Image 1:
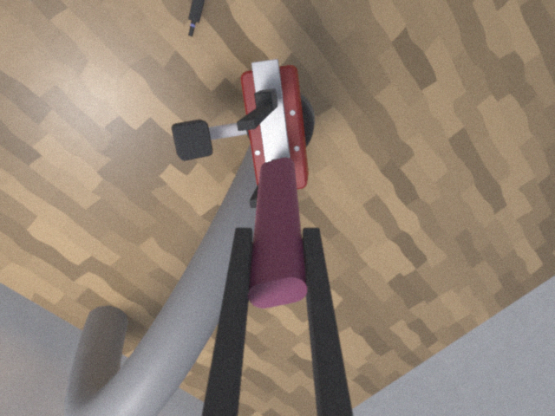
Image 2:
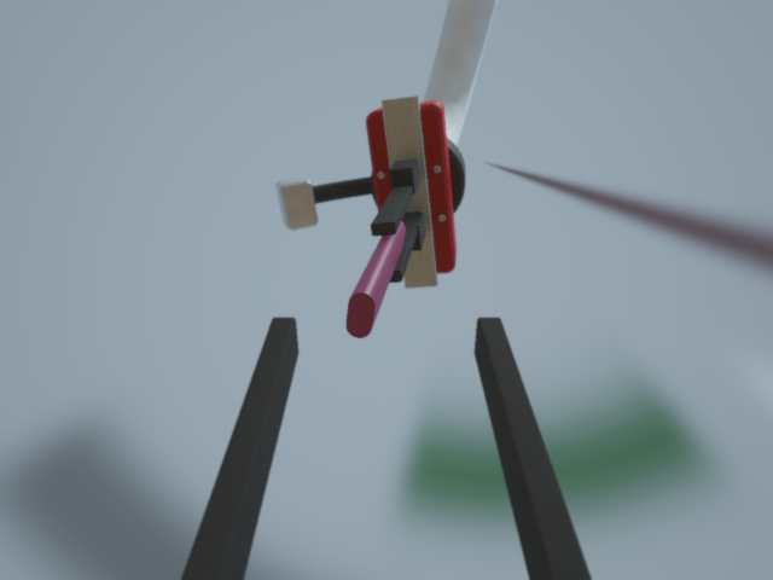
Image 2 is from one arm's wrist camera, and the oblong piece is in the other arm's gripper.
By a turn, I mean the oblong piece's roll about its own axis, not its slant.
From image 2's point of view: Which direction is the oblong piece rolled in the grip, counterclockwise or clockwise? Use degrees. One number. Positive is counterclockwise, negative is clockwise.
-15

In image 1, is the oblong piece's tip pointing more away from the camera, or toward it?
Away

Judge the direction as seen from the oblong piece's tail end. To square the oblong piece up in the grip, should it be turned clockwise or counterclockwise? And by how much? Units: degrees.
Clockwise, 15 degrees
